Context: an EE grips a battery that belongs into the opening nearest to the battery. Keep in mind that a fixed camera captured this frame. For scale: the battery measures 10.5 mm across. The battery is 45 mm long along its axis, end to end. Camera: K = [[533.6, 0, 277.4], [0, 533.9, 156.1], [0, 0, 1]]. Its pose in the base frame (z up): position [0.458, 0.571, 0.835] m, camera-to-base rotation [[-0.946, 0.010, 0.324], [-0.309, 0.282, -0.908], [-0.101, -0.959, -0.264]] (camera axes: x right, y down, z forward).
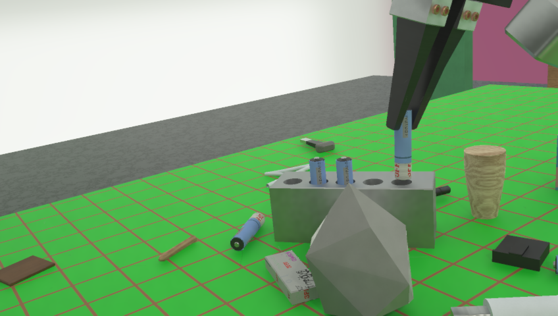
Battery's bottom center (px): (403, 178)
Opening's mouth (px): (401, 182)
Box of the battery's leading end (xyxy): [395, 175, 411, 180]
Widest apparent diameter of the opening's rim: 21 px
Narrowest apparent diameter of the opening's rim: 7 px
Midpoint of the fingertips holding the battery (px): (400, 128)
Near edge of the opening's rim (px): (401, 185)
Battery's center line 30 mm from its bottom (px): (402, 131)
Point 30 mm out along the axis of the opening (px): (399, 136)
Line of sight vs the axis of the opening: 71°
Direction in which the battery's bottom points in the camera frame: [0.06, 0.97, 0.23]
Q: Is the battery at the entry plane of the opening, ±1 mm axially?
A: No
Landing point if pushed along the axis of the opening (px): (403, 182)
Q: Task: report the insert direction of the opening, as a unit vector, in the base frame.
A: [0.00, 0.00, -1.00]
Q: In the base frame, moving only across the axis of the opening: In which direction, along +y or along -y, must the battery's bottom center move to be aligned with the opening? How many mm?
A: -y, 0.9 mm
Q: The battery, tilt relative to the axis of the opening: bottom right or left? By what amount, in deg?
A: Left, 2°
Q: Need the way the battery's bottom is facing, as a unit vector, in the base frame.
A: [0.03, 0.05, -1.00]
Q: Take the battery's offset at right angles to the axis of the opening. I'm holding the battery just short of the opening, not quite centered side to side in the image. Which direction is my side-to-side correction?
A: Leftward.
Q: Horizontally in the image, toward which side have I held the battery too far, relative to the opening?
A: The right.
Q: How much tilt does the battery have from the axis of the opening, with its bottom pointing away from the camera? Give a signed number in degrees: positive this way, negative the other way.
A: -3
